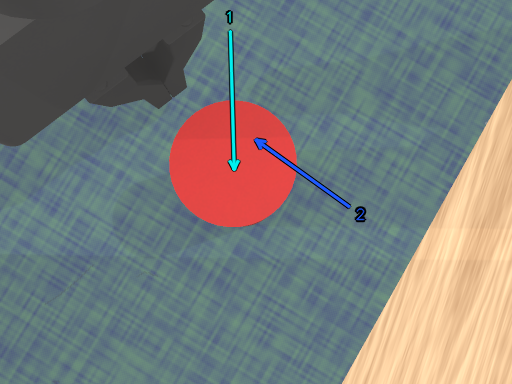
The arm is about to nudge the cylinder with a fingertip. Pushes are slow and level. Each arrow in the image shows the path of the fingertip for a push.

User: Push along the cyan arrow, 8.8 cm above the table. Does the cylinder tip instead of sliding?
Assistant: Yes
